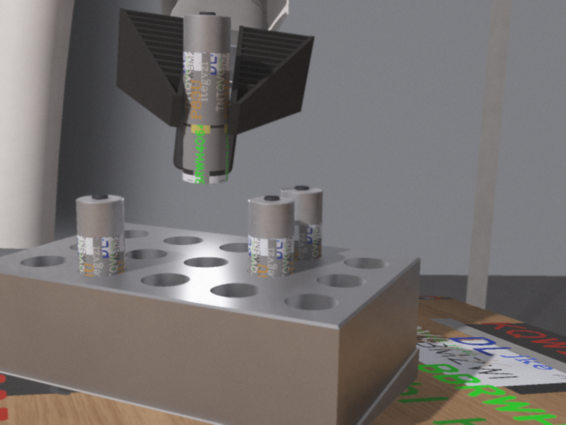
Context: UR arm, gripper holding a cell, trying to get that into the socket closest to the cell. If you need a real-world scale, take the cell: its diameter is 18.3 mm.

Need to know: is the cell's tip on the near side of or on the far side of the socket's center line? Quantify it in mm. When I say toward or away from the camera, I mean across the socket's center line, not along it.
3.0 mm to the near side
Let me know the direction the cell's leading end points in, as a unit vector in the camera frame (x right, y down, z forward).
[-0.03, 0.97, 0.24]
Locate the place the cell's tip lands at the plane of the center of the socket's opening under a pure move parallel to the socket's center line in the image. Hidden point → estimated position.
(205, 264)
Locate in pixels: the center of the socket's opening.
(206, 262)
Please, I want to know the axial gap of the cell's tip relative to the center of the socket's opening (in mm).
35.3
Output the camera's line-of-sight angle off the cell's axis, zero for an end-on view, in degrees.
78.7
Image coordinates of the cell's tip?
(205, 180)
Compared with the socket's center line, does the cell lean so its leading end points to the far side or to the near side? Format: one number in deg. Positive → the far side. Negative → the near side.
+3.1
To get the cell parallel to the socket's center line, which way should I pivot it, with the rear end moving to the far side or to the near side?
Far side
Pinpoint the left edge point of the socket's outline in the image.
(183, 262)
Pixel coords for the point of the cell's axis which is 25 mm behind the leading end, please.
(206, 118)
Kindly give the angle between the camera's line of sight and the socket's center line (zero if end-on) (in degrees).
75.5
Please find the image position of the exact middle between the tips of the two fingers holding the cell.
(204, 115)
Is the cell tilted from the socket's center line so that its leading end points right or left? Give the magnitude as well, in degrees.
1.0 degrees left
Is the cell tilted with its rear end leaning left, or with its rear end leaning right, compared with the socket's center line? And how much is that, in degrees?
1.0 degrees right
